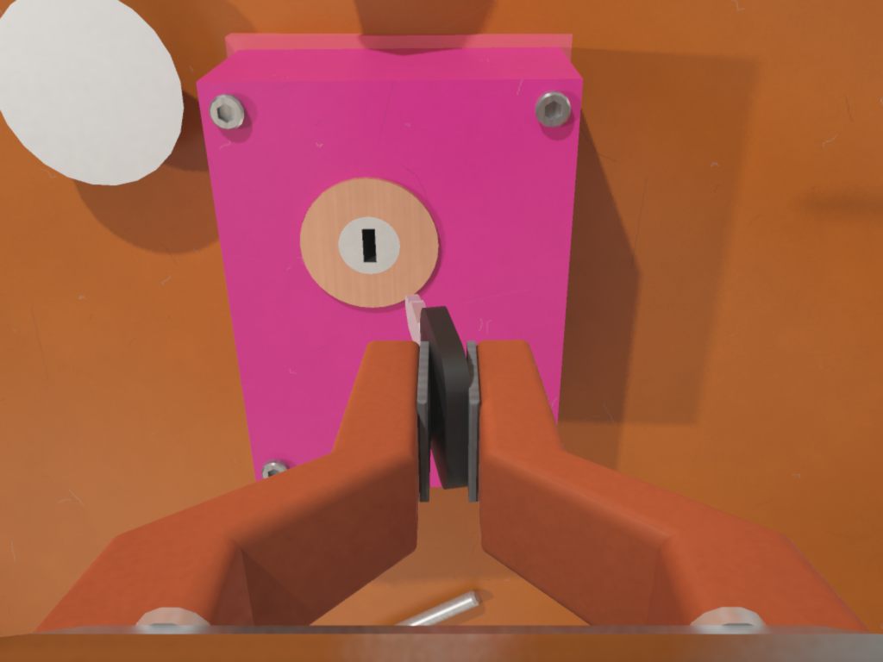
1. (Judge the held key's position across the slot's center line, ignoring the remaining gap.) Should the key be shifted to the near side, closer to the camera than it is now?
No
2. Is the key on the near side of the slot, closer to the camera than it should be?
Yes
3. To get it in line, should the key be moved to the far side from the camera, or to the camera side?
To the far side from the camera, 6 mm.
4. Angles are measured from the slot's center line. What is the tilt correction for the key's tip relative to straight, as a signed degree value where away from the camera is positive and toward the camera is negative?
-3°
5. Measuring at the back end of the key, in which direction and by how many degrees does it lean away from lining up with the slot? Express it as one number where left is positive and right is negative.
-10°
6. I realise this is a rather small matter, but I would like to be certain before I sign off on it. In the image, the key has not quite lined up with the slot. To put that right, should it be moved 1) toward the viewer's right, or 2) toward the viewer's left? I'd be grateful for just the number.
2
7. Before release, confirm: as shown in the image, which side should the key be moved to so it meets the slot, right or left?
Left
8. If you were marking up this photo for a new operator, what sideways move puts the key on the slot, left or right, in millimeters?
Left, 9 mm
